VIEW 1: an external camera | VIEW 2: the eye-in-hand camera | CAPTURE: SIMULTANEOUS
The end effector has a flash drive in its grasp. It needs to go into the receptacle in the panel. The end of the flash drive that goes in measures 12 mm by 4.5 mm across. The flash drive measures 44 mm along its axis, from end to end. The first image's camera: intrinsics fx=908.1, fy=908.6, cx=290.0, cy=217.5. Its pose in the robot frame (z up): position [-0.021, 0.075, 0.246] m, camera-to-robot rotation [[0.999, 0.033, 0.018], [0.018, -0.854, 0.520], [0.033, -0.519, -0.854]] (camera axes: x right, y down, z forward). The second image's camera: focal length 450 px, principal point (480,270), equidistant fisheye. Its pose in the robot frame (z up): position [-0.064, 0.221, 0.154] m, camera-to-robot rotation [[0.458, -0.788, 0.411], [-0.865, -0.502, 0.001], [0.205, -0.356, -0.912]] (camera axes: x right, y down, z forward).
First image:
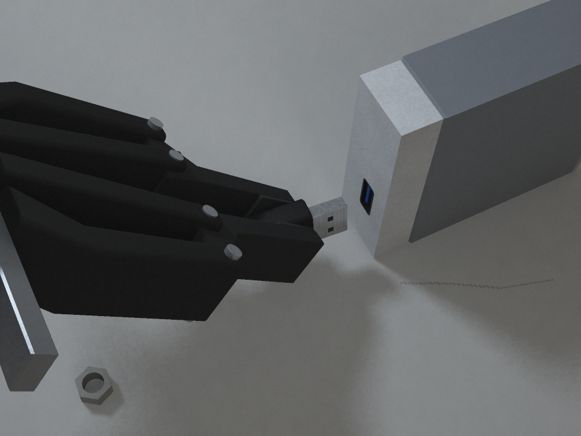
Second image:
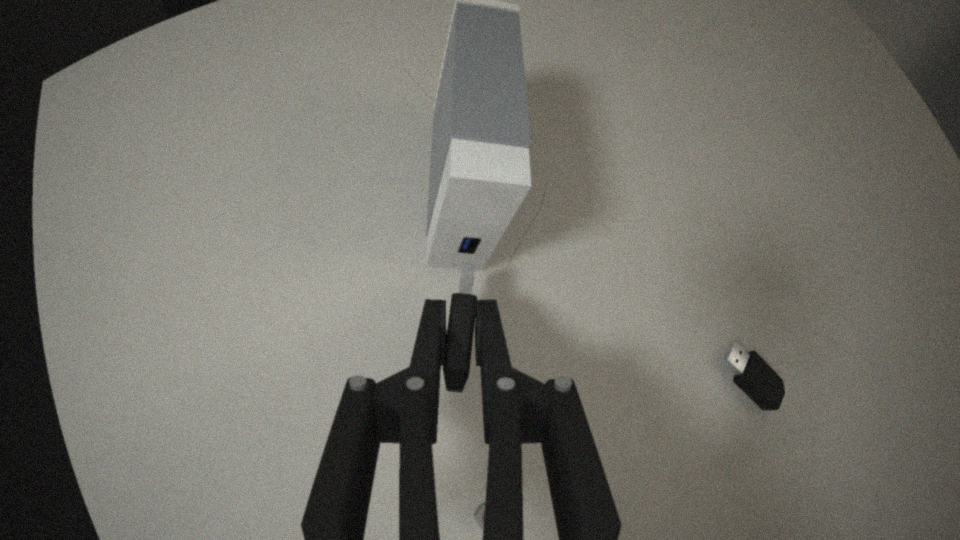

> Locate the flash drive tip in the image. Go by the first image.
(344,213)
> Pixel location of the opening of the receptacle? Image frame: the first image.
(366,197)
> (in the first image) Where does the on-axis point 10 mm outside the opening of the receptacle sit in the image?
(338,208)
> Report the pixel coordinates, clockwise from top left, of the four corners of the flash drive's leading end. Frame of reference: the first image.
(341,195), (347,206), (347,230), (342,220)
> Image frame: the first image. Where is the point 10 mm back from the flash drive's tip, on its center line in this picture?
(315,223)
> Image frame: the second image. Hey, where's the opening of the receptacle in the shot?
(469,245)
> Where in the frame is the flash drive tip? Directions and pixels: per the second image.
(468,269)
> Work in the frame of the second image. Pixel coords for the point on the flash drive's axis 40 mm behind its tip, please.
(455,379)
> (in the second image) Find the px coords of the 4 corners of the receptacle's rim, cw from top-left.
(465,237), (479,239), (472,253), (459,252)
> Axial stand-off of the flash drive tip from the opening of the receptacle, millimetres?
7.8 mm
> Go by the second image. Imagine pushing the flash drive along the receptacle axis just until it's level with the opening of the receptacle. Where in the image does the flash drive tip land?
(468,249)
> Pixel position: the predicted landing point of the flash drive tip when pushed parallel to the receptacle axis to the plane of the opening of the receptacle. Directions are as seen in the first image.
(366,204)
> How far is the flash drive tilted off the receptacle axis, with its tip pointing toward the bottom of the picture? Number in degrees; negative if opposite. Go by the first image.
4.2
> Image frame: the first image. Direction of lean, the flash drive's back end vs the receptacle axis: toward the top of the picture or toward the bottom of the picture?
Up
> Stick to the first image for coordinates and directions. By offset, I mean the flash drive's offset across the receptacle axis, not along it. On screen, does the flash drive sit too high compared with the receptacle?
No
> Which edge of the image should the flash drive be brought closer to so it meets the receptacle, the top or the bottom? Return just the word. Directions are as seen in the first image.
top
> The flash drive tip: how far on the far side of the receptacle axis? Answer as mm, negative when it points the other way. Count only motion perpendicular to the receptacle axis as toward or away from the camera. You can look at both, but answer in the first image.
3.1
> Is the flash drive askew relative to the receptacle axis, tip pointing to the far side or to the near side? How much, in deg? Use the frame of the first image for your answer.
Near side, 4.0 deg
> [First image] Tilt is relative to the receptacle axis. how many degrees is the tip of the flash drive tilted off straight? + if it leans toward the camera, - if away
+4.0°
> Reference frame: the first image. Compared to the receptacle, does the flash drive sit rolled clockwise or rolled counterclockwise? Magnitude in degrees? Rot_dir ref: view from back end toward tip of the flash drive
Counterclockwise, 9.5 deg
